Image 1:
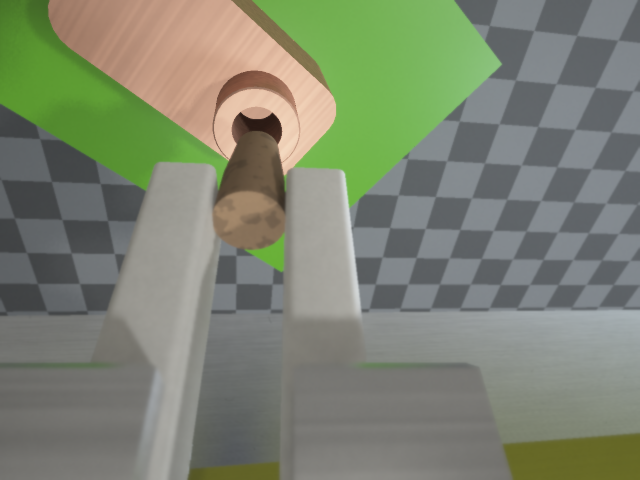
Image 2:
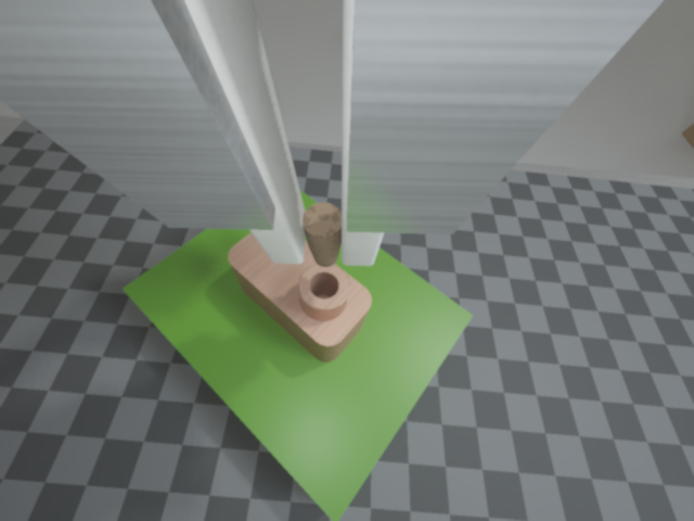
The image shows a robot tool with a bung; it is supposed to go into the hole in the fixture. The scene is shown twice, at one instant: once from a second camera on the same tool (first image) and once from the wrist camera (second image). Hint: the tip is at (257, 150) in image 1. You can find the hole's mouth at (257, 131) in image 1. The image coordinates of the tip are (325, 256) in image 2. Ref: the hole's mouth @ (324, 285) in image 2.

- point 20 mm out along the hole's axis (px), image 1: (258, 168)
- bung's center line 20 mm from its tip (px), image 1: (251, 206)
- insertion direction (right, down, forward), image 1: [-0.13, -0.59, 0.80]
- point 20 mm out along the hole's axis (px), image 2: (325, 260)
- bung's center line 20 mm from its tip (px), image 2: (323, 227)
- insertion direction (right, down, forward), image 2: [-0.07, 0.51, 0.86]
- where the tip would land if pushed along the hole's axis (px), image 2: (324, 278)
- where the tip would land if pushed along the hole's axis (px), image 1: (256, 119)

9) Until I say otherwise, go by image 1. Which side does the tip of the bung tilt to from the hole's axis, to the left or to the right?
right

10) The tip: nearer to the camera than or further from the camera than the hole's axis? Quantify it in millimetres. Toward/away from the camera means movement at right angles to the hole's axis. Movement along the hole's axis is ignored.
nearer, 3.1 mm

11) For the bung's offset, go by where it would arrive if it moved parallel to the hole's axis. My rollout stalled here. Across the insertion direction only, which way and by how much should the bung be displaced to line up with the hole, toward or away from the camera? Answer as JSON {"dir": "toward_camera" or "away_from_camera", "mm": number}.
{"dir": "away_from_camera", "mm": 3.1}

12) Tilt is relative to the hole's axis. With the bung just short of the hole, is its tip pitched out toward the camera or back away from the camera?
Out toward the camera

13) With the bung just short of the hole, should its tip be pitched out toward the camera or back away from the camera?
Back away from the camera

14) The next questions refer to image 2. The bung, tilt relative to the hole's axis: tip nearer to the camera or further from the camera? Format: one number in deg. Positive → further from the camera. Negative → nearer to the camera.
4.0

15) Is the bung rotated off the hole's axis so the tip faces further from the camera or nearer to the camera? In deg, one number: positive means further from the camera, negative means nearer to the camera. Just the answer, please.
4.0
